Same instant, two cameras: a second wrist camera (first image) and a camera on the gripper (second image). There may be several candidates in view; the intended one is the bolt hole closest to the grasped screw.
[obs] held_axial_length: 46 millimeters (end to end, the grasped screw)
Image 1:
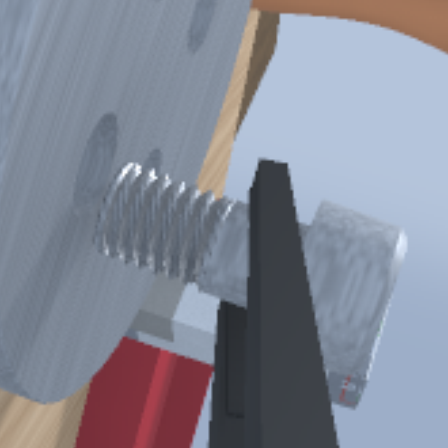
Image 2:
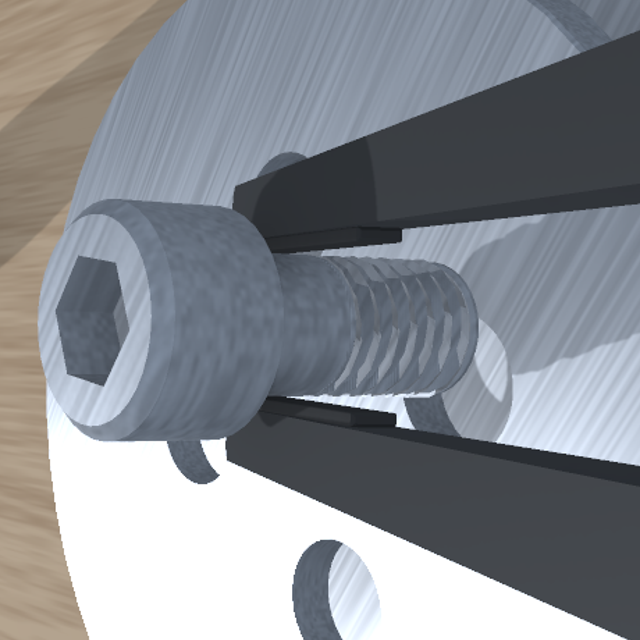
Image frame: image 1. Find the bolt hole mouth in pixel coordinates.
(96,165)
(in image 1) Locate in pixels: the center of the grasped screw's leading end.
(113,206)
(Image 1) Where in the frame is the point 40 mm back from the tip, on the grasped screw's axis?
(349,292)
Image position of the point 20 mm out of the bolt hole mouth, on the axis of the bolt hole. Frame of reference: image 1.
(215,202)
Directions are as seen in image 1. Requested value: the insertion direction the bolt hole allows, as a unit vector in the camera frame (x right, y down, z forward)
[-0.95, -0.29, 0.07]
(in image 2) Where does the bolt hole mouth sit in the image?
(454,384)
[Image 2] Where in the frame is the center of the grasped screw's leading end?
(430,328)
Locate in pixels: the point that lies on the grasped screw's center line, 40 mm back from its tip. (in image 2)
(138,321)
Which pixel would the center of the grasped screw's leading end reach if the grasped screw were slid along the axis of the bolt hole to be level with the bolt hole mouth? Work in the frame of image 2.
(453,328)
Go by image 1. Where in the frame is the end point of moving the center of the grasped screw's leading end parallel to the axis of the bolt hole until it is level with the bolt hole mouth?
(92,199)
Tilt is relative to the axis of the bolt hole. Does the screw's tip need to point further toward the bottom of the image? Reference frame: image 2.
No
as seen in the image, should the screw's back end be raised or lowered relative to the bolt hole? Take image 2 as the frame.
it should be lowered.
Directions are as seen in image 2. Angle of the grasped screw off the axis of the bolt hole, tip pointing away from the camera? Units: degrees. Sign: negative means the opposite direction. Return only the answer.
1
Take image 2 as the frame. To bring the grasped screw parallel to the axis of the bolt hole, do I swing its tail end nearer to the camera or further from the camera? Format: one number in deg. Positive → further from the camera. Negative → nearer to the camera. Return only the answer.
1
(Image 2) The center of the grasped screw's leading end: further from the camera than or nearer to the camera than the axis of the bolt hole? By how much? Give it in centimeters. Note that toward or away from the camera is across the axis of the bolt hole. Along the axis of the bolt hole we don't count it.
Nearer, 0.04 cm
